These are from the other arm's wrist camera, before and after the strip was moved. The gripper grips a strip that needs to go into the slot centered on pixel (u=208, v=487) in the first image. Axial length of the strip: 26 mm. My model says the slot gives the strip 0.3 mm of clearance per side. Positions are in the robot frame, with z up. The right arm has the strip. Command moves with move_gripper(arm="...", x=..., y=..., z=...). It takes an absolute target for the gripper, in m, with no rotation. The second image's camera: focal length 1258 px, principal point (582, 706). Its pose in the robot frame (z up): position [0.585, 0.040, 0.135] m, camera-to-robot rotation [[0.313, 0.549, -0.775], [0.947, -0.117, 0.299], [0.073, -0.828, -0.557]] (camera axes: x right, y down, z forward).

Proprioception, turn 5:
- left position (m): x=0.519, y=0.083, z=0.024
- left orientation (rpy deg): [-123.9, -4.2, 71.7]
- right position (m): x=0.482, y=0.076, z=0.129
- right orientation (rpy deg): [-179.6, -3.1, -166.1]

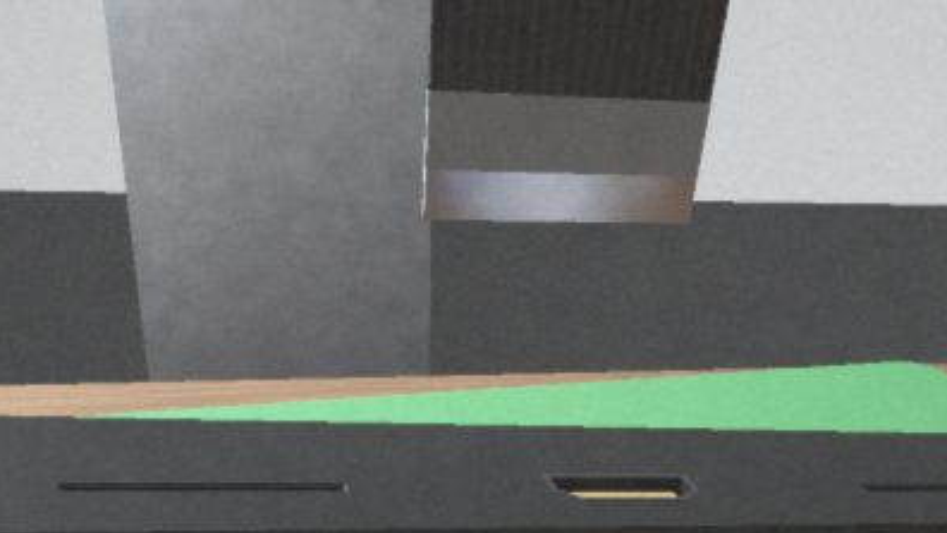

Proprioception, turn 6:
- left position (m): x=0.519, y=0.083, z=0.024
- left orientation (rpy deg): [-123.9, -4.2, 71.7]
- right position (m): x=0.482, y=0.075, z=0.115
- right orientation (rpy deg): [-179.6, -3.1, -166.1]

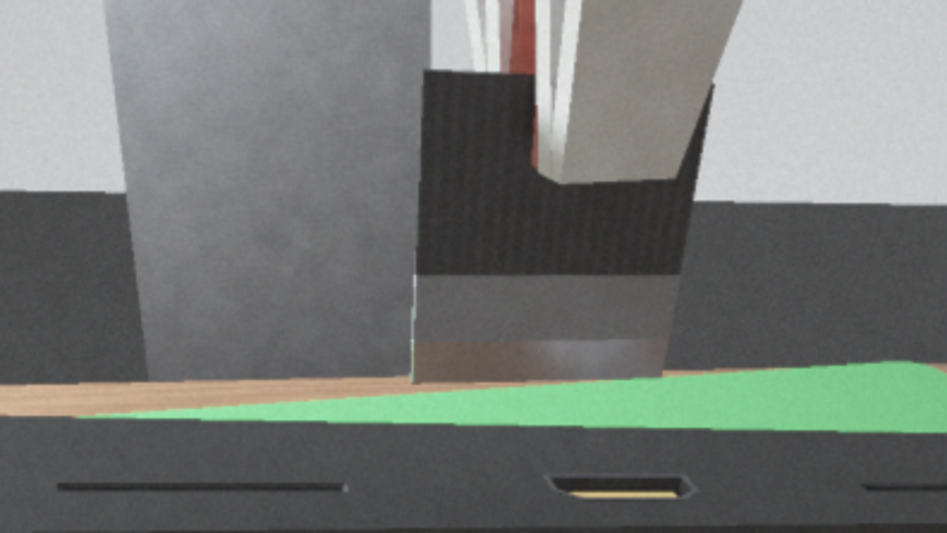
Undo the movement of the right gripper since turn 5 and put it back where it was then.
move_gripper(arm="right", x=0.482, y=0.076, z=0.129)
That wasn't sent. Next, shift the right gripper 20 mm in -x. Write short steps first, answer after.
Now at x=0.482, y=0.075, z=0.115
Move by x=-0.020, y=0.000, z=0.000
x: 0.482 - 0.020 = 0.462
y: 0.075 + 0.000 = 0.075
z: 0.115 + 0.000 = 0.115
=> move_gripper(arm="right", x=0.462, y=0.075, z=0.115)
